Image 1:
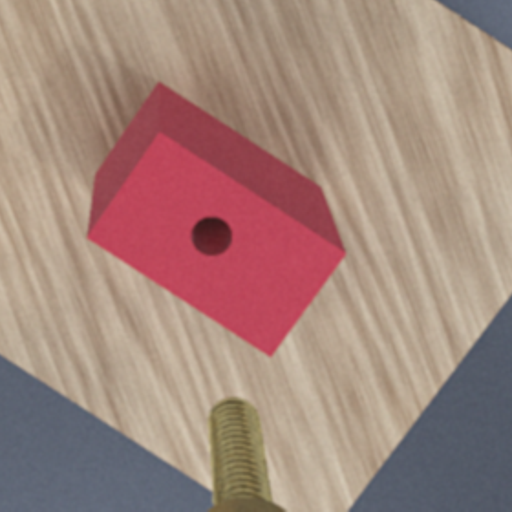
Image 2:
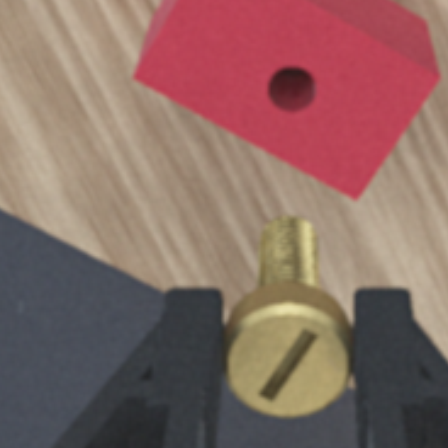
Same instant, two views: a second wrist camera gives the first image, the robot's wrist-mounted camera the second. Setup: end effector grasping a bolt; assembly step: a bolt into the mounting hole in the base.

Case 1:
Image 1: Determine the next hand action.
It's lined up and straight, so slide it straight in.
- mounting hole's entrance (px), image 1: (211, 236)
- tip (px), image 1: (234, 420)
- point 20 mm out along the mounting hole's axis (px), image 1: (217, 285)
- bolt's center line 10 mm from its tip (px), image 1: (238, 465)
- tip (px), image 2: (288, 240)
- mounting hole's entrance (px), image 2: (292, 89)
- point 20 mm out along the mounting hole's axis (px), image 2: (291, 132)
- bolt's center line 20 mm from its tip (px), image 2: (288, 311)
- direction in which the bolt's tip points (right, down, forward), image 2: [-0.01, -0.45, 0.89]
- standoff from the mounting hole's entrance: 59.3 mm
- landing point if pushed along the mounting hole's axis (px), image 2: (291, 88)
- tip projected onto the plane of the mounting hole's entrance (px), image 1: (212, 237)
